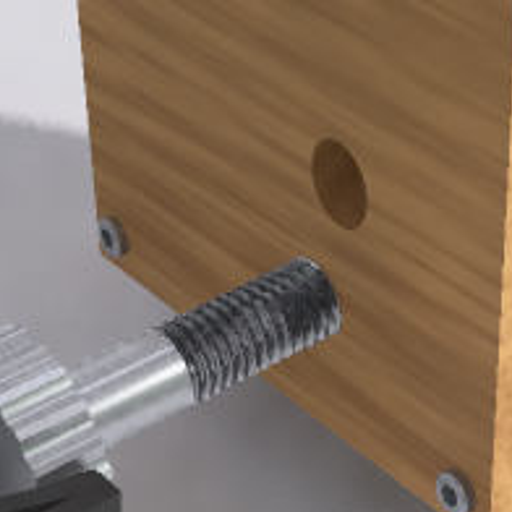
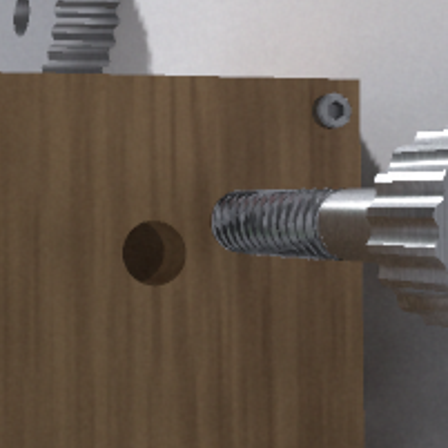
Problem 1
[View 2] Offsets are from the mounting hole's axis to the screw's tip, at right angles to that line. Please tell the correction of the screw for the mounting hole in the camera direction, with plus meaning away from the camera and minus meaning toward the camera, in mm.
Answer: -9.3 mm
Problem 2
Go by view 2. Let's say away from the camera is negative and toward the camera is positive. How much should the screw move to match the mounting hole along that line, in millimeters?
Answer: +9.3 mm
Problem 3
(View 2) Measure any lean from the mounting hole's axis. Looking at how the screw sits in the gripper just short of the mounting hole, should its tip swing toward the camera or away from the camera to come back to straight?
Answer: Its tip should swing 5.6° away from the camera.
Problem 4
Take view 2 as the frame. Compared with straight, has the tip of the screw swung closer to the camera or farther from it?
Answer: closer
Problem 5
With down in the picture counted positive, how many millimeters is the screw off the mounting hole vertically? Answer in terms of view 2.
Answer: -5.8 mm
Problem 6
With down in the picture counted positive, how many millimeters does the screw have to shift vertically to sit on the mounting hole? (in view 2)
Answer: 5.8 mm
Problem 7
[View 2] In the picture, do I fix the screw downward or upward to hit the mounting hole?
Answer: Fix it downward in the picture.
